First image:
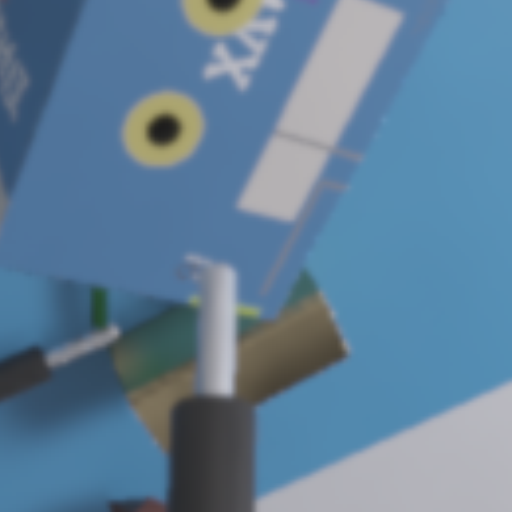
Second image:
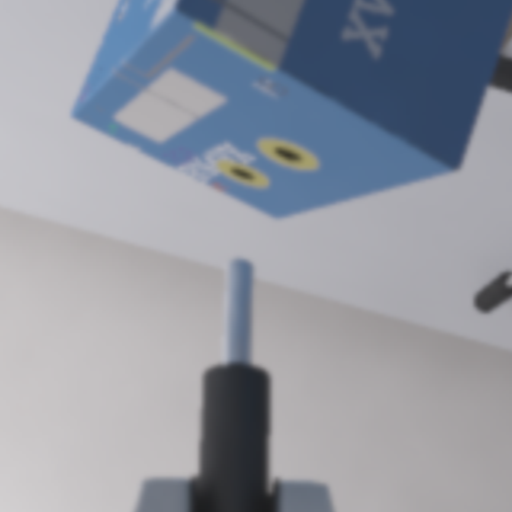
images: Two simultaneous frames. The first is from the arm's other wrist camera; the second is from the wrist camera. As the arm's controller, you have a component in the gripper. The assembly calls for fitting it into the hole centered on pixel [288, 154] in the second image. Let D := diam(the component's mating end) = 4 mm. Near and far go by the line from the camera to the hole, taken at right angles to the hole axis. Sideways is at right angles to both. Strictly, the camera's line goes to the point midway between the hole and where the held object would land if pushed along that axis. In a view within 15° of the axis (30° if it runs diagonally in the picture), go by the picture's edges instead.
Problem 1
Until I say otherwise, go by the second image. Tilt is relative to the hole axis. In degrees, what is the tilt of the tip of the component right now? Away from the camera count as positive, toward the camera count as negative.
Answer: +22°
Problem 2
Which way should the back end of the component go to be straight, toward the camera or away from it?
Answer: Away from the camera, by 22°.
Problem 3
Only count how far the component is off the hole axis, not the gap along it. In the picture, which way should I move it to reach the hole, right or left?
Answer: right
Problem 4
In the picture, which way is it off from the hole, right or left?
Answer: left
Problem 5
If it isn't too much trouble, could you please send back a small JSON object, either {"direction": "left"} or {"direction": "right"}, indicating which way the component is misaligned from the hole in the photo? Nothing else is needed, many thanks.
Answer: {"direction": "left"}
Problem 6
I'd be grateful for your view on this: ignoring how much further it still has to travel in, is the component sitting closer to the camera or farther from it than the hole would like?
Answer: closer
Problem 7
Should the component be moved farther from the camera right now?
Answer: Yes
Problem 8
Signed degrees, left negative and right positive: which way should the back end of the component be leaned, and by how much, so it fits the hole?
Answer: -16°
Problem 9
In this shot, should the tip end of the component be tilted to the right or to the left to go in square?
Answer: It should be tilted to the right.
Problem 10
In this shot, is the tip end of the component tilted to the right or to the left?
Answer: It's tilted to the left.
